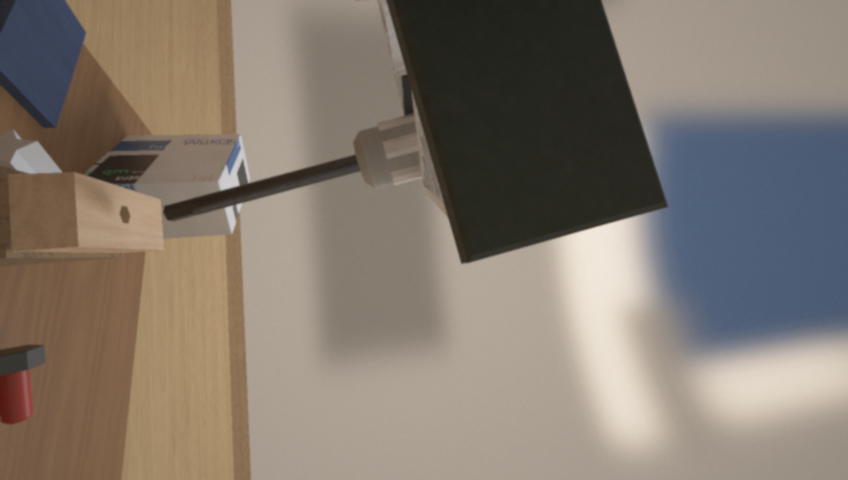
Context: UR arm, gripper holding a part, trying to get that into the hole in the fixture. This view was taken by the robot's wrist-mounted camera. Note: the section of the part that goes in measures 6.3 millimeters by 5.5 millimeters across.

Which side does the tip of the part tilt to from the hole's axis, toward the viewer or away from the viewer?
away

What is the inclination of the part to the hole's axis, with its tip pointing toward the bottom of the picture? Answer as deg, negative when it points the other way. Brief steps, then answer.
Tip at (167, 214)
50 mm back along its center line: (304, 177)
If it were straight, that would be at (313, 206)
The difference has a component of 28.7 px toward the top of the picture
At about 2.71 px/mm, that's 28.7 / 2.71 = 10.6 mm
Its rear end leans asin(10.6 / 50) = 12° that way, so its tip points toward the bottom of the picture
=> 12

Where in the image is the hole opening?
(125, 214)

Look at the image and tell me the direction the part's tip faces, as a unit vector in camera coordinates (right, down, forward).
[-0.96, 0.27, -0.03]

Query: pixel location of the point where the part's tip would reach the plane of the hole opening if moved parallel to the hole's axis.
(125, 216)

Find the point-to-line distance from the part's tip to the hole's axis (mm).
0.6
